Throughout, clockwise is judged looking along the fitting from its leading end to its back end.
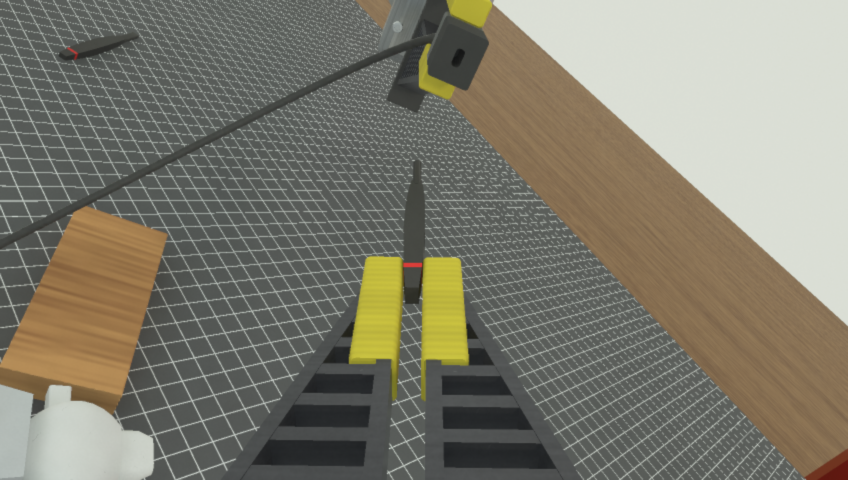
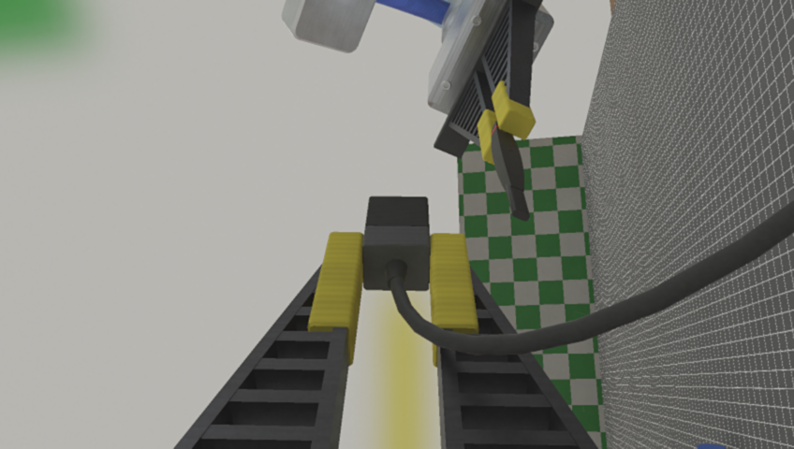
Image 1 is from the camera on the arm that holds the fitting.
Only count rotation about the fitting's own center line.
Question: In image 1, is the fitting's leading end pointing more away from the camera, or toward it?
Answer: away
